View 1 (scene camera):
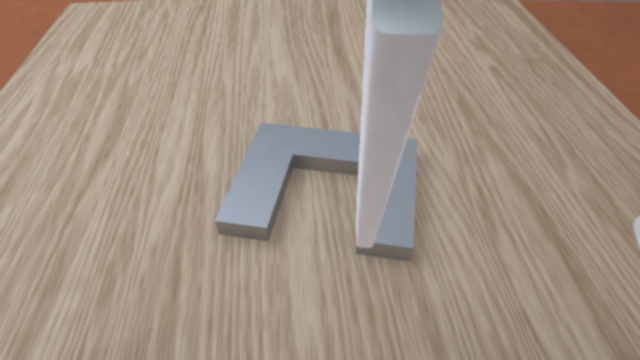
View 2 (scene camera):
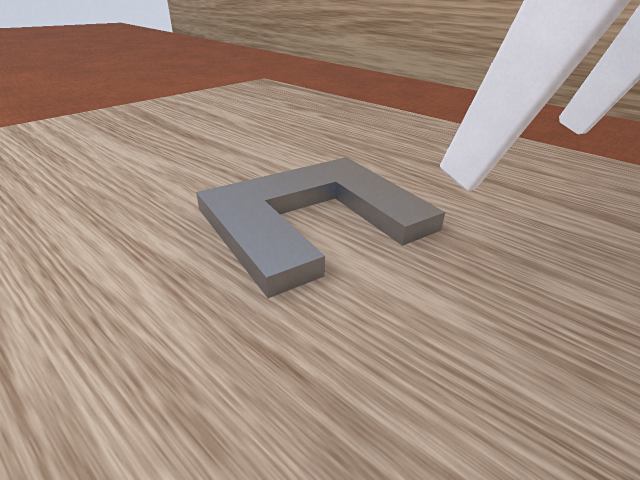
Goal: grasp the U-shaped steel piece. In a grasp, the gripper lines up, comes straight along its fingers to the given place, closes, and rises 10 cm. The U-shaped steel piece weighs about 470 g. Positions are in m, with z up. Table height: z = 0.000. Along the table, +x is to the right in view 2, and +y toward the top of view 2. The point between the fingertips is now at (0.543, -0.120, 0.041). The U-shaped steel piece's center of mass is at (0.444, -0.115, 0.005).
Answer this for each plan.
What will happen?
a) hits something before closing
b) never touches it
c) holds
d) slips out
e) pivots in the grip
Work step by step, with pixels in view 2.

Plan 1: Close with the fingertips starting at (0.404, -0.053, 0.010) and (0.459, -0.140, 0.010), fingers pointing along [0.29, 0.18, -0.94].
Open fingertips: (251, 154) and (343, 224)
Their height above the table: 0.010 m
Way in: clear.
The fingers overlap it by 0.004 m from their tips.
Width at the pads: 0.026 m
Once gripped, the pads press on it head-on.
Weight: about 470 g
Center of mass: (310, 206)
The pads can hold that.
Answer: c
